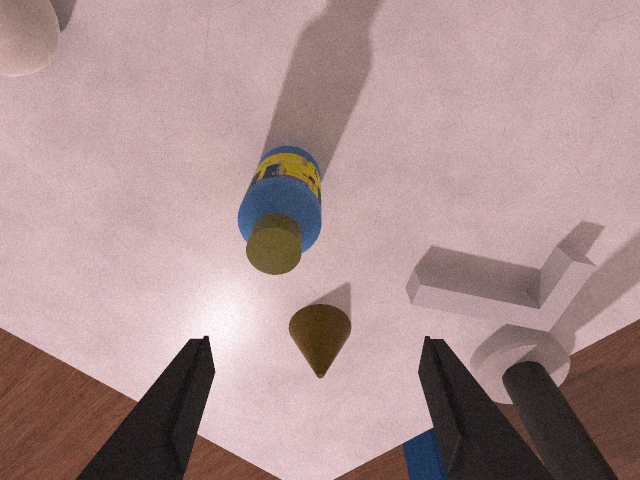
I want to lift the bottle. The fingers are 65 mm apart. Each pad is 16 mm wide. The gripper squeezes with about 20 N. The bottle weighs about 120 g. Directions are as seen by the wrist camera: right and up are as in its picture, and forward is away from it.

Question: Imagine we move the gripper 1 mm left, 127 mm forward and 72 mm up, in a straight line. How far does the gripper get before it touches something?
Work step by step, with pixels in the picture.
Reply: Path of the gripper's tip: [316, 354] to [317, 184]
Height above the table: 184 mm to 38 mm
After 78 mm, a finger hits the bottle at [250, 248].
Answer: About 78 mm
